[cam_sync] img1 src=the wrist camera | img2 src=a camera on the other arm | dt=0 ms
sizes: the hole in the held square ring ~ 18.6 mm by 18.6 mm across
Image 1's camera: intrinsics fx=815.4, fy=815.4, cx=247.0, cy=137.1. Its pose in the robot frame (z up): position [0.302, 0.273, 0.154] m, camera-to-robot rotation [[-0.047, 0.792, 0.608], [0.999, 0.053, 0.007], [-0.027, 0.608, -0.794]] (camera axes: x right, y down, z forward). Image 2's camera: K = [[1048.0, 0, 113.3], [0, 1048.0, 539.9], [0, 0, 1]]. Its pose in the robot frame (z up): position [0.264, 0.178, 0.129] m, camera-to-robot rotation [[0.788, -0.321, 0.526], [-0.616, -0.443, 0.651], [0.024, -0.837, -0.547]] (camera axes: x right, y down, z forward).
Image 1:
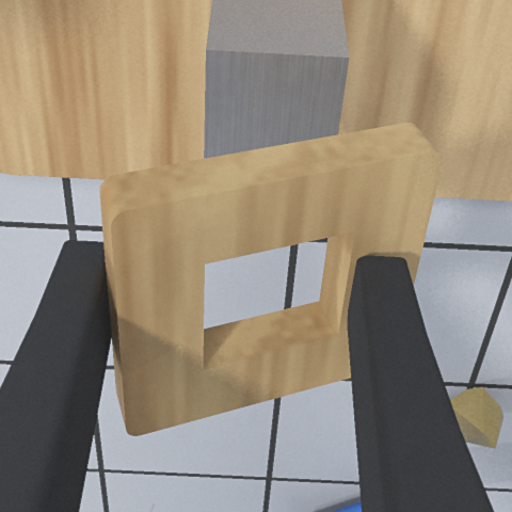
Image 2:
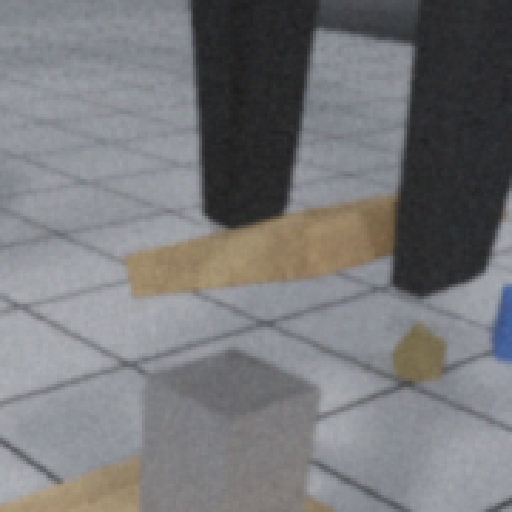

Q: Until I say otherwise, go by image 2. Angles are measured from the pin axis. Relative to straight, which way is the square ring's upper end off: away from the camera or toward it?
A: Its upper end is off away from the camera.
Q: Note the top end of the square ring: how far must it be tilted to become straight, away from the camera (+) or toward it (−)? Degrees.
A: -14°
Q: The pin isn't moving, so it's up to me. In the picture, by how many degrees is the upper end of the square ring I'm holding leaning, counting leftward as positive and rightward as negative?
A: 16°
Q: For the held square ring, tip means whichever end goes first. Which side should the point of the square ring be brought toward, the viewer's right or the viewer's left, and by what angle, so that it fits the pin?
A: The viewer's left, 16°
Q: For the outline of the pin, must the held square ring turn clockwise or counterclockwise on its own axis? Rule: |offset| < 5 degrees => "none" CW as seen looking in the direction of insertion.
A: none
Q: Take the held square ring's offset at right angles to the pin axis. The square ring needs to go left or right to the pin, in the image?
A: Left
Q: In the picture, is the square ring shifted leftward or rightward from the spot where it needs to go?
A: It's shifted rightward.
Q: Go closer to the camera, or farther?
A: Closer.
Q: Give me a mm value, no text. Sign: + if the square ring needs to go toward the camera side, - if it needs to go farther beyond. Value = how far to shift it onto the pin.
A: 9.2
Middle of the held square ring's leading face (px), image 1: x=259, y=267
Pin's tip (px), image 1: x=272, y=112
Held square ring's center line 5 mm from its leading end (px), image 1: x=273, y=295
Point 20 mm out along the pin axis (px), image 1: x=272, y=214
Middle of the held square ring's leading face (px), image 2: x=313, y=260
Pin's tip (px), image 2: x=232, y=381
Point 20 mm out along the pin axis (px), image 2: x=245, y=245
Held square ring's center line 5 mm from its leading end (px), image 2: x=307, y=224
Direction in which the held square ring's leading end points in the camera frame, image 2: [0.21, 0.93, 0.29]
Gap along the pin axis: 15.7 mm
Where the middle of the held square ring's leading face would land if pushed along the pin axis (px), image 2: x=299, y=362
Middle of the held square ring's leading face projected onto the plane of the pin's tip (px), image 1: x=261, y=186
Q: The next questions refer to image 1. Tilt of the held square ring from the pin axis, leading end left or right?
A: Left
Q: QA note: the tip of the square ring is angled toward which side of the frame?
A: Left
